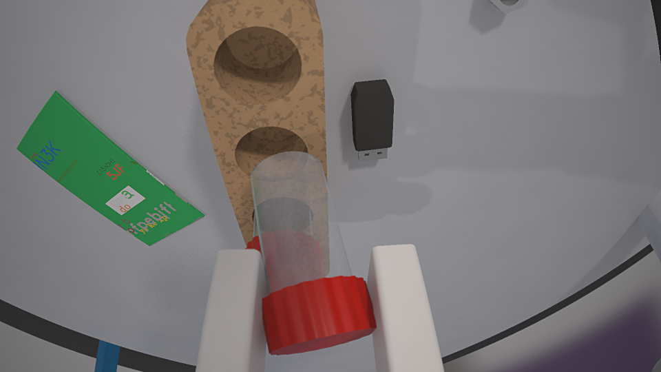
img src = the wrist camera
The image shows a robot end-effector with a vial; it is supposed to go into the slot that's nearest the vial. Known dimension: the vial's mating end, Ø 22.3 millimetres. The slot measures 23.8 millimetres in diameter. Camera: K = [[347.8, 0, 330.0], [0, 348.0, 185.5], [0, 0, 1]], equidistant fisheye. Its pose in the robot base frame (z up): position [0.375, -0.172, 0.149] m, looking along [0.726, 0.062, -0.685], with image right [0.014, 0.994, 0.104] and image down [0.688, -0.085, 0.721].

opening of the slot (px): (271, 156)
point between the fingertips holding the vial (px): (317, 268)
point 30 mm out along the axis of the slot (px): (270, 231)
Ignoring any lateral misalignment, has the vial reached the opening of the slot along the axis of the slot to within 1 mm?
no
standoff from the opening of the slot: 7.3 mm
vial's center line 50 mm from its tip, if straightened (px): (292, 329)
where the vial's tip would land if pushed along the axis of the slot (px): (285, 156)
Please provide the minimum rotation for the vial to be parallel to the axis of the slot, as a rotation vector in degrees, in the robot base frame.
[8, -12, 0]
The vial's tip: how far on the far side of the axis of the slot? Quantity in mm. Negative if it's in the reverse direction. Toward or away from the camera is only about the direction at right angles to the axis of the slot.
0.0
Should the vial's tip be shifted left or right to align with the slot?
left
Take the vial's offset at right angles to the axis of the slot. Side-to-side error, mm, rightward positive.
4.7 mm
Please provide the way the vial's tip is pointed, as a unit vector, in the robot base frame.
[-0.20, -0.13, -0.97]
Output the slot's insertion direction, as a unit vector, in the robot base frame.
[0.00, 0.00, -1.00]
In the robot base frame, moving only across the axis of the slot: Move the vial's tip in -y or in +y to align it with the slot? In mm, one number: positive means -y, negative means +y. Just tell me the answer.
4.7
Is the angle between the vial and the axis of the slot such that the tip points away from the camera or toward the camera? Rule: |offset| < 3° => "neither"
toward
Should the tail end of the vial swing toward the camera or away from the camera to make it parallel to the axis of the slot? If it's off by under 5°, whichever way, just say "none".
toward
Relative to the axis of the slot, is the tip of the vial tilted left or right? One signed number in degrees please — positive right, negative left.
-8.9
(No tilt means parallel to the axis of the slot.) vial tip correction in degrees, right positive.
8.9
